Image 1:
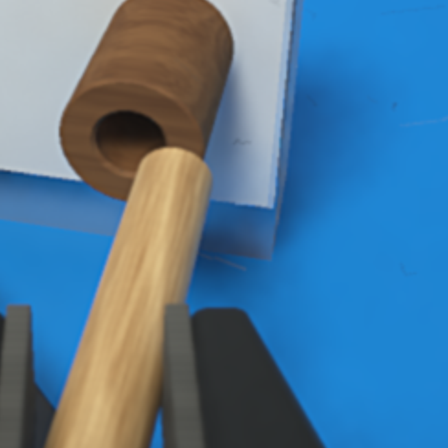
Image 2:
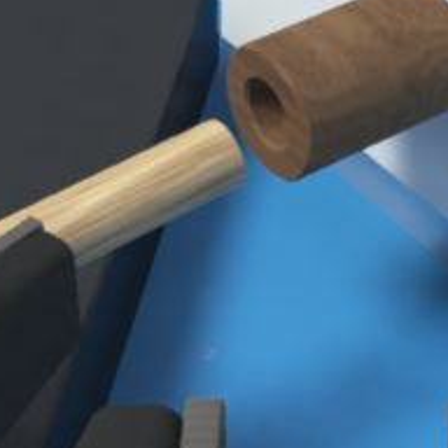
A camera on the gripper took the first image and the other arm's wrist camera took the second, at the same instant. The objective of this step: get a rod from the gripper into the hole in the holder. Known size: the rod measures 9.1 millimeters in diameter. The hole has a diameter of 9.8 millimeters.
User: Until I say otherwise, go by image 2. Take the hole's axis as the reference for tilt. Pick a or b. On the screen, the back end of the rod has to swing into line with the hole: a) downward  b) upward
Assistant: b

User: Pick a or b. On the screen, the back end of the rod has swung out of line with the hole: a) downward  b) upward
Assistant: a

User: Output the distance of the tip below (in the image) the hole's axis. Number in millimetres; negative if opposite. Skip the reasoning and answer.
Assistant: 2.4

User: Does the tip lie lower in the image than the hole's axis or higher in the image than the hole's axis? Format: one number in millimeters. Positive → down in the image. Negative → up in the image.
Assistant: 2.4

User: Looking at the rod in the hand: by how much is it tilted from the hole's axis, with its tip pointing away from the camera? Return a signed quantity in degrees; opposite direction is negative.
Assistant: -1

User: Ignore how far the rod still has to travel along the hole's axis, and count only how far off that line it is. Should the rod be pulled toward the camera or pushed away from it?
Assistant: pushed

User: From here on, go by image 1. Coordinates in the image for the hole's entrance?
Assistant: (129, 144)

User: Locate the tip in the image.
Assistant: (175, 178)

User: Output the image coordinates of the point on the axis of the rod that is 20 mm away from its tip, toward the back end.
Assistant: (142, 294)

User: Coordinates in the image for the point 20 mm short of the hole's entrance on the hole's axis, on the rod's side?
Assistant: (92, 236)

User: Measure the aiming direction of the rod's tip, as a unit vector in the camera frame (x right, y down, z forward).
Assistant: [0.24, -0.53, 0.81]

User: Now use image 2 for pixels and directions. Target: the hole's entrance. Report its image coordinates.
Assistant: (266, 114)

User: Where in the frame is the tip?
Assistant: (224, 152)

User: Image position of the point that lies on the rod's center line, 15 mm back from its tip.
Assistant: (125, 201)

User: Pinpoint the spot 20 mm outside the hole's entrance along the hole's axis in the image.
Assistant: (140, 168)

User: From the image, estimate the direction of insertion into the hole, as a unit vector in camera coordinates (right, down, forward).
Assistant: [0.80, -0.33, 0.50]

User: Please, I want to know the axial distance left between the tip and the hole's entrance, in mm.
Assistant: 12.2

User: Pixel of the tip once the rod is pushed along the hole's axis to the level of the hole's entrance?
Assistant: (302, 118)

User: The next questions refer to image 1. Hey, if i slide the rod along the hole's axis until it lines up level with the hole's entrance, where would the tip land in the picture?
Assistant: (192, 125)

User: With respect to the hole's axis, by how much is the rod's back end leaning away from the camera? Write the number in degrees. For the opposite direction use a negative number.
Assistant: 2
